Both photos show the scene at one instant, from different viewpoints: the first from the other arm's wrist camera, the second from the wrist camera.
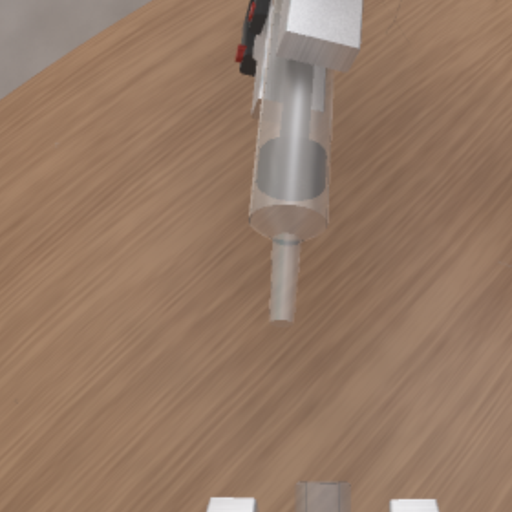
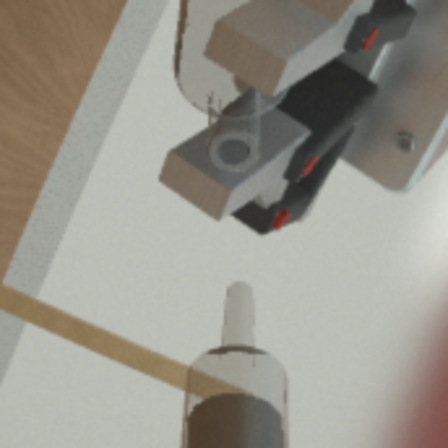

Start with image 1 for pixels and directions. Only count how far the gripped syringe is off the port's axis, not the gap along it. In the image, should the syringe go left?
No
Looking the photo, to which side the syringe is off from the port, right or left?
Left
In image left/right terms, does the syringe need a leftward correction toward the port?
No
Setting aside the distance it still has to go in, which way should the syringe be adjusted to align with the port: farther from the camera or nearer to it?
Farther
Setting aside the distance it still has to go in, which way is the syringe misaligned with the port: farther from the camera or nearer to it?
Nearer
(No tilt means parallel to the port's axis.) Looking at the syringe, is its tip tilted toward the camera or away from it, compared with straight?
toward
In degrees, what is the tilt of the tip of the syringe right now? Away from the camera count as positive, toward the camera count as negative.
-2°
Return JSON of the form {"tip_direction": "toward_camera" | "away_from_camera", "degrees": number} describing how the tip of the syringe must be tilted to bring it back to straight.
{"tip_direction": "away_from_camera", "degrees": 2}
